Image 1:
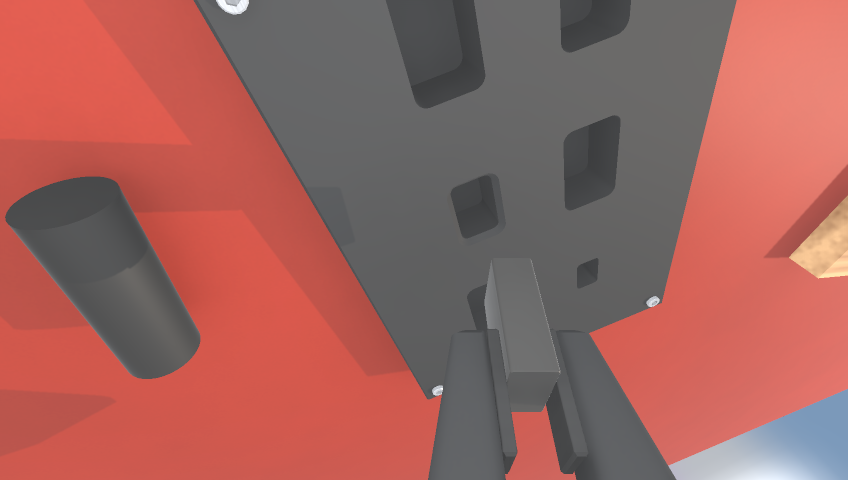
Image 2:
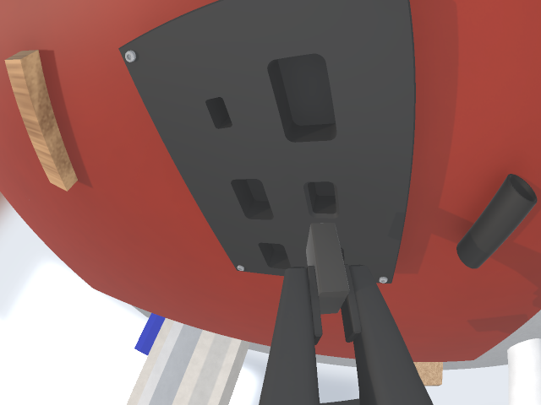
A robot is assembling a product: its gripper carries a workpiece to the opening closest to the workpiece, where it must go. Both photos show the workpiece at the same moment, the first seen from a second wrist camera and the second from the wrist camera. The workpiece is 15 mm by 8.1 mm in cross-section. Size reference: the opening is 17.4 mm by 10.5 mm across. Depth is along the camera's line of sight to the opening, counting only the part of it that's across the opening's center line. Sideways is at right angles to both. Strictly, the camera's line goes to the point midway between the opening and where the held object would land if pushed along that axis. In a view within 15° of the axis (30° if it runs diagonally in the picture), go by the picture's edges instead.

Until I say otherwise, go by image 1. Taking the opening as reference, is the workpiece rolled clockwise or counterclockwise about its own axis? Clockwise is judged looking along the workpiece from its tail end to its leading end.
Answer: Clockwise
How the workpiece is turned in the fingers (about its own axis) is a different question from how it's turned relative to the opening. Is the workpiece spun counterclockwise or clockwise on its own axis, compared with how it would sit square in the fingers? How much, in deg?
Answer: 0 deg
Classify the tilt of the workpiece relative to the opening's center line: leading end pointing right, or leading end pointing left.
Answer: Right
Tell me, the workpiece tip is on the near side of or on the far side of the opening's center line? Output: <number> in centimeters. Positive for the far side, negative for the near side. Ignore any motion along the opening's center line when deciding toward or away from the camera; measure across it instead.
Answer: +0.20
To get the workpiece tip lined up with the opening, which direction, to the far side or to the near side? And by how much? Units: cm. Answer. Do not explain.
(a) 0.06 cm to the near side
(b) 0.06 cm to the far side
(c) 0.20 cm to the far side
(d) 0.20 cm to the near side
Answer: d
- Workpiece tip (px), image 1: [506, 281]
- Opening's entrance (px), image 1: [477, 211]
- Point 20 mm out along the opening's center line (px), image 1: [513, 265]
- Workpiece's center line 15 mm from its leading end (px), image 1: [518, 343]
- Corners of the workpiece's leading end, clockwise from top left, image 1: [491, 257], [531, 257], [519, 303], [483, 303]
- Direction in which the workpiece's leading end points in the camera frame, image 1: [0.00, -0.69, 0.72]
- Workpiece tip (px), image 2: [319, 237]
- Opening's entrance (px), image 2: [322, 201]
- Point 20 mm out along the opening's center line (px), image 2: [314, 239]
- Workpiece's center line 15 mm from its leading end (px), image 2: [325, 275]
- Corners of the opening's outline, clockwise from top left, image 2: [306, 184], [333, 184], [336, 216], [312, 215]
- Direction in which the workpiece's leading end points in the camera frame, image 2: [0.00, -0.69, 0.72]
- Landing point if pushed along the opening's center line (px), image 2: [327, 196]
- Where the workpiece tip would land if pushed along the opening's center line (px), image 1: [470, 223]
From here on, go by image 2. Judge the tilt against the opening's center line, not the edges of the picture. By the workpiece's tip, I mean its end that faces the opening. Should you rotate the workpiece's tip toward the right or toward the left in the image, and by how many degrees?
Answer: Toward the right, 16°
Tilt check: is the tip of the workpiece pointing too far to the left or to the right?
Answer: left
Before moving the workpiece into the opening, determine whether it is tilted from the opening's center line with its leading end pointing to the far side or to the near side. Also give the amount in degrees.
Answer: Far side, 3 deg
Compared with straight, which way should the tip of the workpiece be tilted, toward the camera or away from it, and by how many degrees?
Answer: Toward the camera, 3°
